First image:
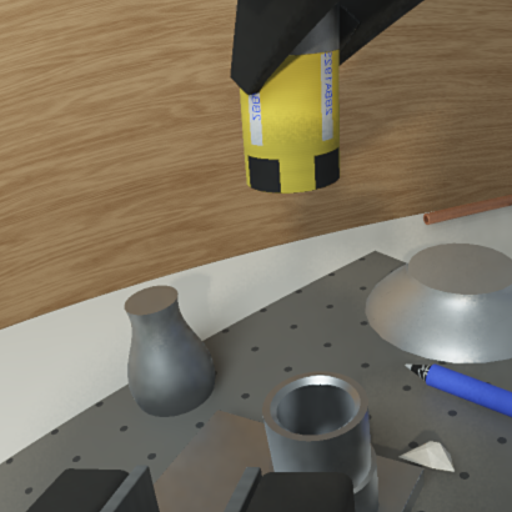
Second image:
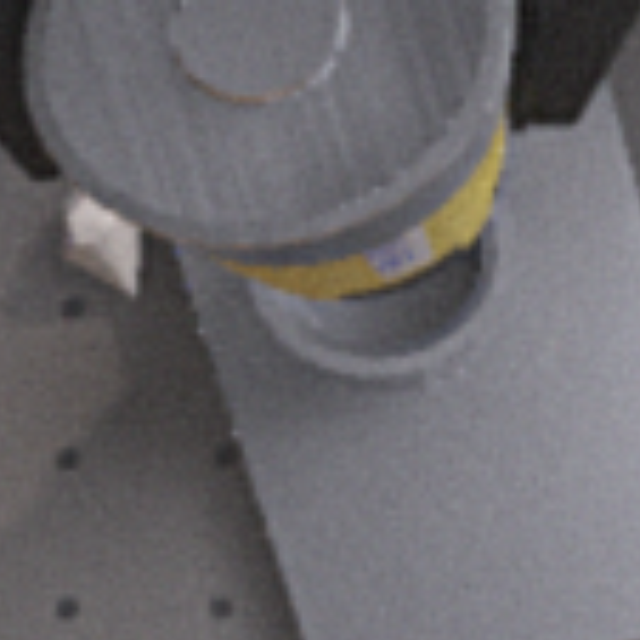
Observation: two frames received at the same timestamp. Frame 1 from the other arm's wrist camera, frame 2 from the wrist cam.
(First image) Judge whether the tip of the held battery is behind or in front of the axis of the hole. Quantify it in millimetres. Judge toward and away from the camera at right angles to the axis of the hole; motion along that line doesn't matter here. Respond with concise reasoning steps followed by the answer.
Bottom at x=293, y=179, hole at x=314, y=404
Gap along the axis ≈ 81.4 mm
Pushed straight in, it lands at x=316, y=403
Its miss has a component of 0.4 px away from the viewer
Scale that way ≈ 1.84 px/mm
Offset = 0.4 / 1.84 = 0.2 mm
So: Behind, 0.2 mm
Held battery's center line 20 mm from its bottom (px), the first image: x=290, y=109
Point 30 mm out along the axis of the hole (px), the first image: x=306, y=332
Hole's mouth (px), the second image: x=381, y=254
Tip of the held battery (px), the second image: x=346, y=164
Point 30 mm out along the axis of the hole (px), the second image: x=374, y=230
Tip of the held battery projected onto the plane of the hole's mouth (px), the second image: x=377, y=252
